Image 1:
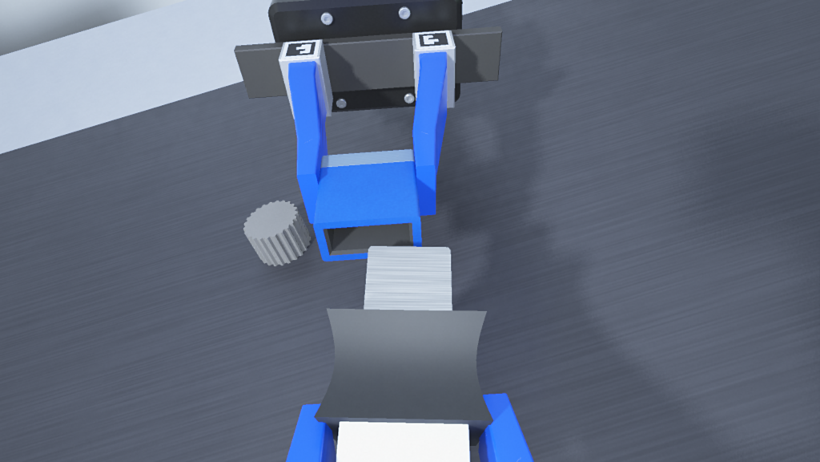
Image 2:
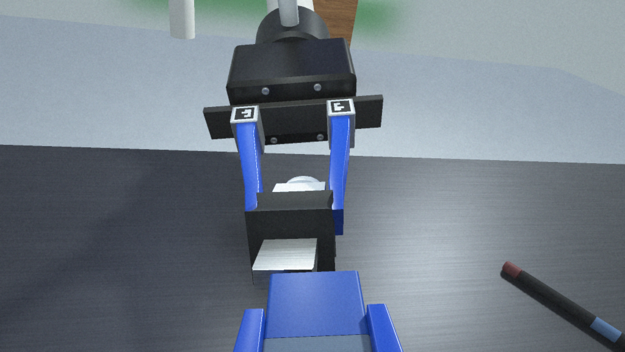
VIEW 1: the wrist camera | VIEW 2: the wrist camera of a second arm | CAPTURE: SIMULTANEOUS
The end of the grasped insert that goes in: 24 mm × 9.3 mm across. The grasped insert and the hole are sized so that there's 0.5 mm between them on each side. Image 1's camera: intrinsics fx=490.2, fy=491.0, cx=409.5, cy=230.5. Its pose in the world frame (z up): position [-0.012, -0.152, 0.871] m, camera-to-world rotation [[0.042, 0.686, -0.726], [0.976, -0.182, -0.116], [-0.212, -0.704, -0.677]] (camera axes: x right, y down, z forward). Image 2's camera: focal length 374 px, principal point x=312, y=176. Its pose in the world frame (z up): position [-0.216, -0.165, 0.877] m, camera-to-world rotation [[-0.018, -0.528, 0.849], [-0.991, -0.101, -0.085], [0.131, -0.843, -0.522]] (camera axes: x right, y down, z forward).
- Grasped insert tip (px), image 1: x=409, y=253
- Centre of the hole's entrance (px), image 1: x=369, y=239
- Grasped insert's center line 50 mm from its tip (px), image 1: x=405, y=431
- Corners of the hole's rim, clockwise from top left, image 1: x=326, y=231, x=408, y=225, x=410, y=247, x=332, y=253
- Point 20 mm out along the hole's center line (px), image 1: x=369, y=291
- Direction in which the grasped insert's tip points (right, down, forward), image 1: [0.02, -0.85, 0.52]
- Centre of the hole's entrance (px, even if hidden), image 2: x=314, y=289
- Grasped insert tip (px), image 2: x=283, y=279
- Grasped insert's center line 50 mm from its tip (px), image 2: x=296, y=225
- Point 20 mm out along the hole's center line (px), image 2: x=313, y=253
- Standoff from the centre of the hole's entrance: 6.3 mm
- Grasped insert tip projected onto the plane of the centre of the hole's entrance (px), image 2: x=282, y=292
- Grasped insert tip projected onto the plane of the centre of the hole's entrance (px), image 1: x=408, y=238

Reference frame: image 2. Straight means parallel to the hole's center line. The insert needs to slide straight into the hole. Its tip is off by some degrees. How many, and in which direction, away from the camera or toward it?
12 degrees, toward the camera.

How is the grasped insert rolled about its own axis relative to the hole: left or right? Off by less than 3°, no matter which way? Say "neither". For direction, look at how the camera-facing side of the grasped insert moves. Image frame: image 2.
neither

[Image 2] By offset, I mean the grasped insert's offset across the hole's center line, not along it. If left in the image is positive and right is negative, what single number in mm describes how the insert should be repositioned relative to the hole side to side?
-12.0 mm

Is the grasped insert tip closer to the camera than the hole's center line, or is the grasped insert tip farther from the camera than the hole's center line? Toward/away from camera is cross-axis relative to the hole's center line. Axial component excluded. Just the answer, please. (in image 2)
Farther
